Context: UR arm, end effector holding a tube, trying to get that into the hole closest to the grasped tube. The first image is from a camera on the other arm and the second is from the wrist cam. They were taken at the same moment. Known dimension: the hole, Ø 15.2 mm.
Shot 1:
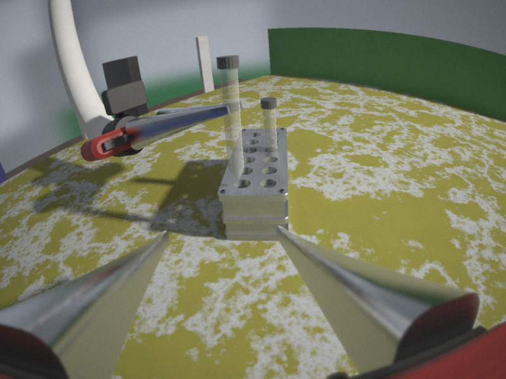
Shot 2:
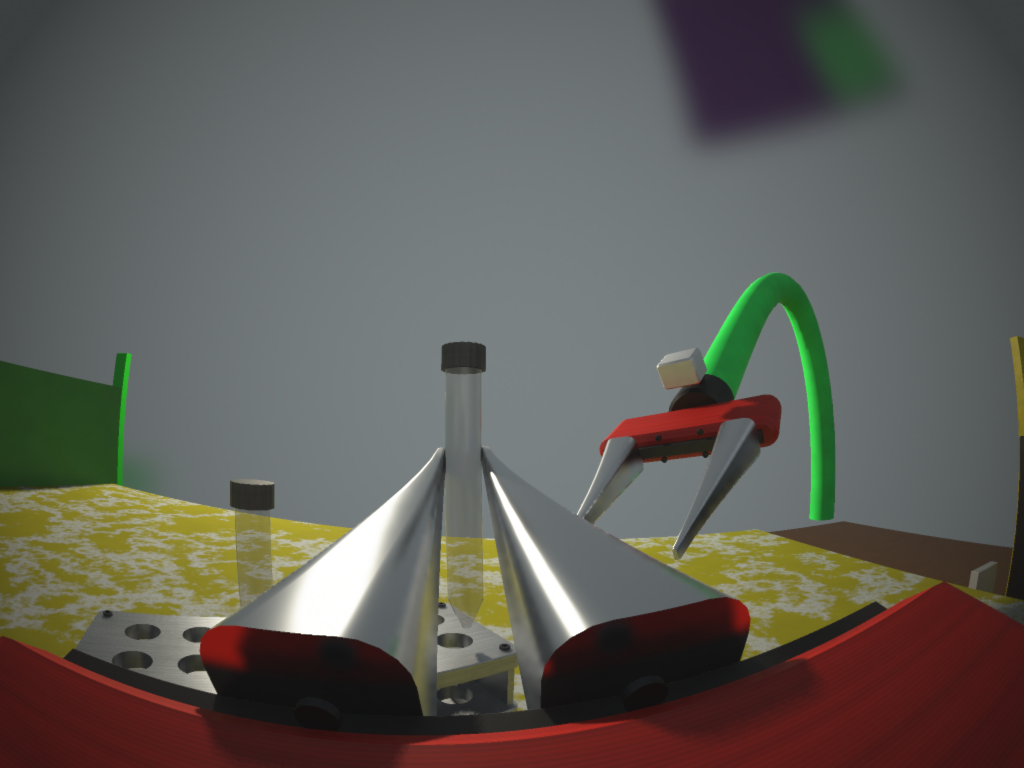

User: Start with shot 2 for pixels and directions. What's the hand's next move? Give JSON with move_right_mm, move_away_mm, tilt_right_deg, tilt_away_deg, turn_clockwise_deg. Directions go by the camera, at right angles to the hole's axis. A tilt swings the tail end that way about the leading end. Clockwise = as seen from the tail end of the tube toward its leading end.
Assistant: {"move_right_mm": -5.0, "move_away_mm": 1.5, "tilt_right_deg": 2, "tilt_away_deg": -1, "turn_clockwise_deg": 0}
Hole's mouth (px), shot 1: (242, 183)
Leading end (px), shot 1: (237, 179)
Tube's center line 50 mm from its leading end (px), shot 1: (232, 127)
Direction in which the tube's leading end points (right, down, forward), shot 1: [0.05, 0.85, 0.53]
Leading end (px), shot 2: (466, 627)
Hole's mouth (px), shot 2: (453, 640)
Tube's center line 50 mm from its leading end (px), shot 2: (463, 503)
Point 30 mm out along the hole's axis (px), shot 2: (454, 571)
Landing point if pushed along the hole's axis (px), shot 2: (466, 642)
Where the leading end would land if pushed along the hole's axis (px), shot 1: (237, 185)
